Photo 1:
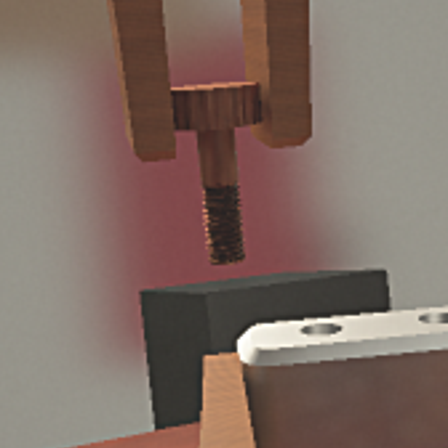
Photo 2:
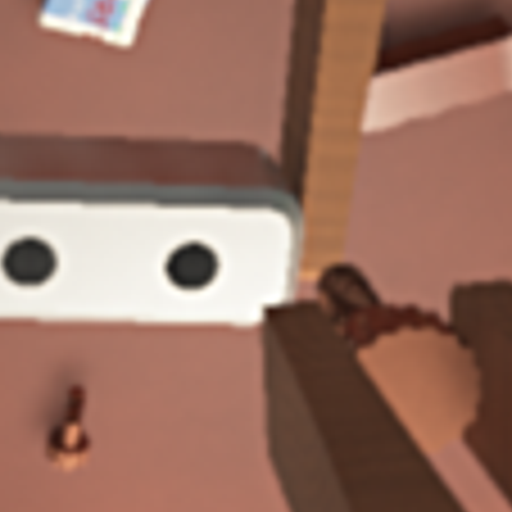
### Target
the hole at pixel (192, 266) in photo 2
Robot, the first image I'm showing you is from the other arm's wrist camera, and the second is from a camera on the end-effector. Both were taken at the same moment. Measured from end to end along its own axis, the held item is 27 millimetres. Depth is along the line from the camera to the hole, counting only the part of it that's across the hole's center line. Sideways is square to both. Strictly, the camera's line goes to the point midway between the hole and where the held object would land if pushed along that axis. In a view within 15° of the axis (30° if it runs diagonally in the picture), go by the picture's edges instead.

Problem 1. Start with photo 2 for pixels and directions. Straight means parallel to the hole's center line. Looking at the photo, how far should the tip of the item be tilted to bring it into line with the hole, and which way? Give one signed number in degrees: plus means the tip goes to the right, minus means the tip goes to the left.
2°
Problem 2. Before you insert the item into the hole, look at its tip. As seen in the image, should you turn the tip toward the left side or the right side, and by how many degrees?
The right side, 2 degrees
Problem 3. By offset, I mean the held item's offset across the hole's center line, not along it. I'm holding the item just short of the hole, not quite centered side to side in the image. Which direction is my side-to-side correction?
Leftward.
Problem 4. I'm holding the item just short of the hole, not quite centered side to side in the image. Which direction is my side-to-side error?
Rightward.
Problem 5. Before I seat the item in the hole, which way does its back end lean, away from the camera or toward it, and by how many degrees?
Toward the camera, by 3 degrees.
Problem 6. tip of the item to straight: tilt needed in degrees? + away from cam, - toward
-3°
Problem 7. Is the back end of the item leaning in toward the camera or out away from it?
toward
